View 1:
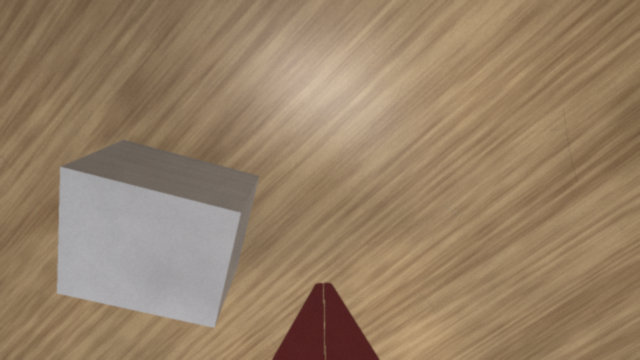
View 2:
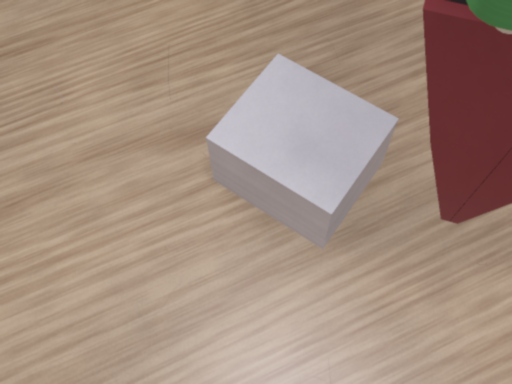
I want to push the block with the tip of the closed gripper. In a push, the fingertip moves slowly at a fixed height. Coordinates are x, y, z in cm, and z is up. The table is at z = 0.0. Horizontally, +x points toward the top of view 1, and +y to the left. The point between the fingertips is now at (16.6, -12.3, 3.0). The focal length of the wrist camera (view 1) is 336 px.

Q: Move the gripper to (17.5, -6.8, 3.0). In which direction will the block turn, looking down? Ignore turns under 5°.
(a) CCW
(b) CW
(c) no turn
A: b
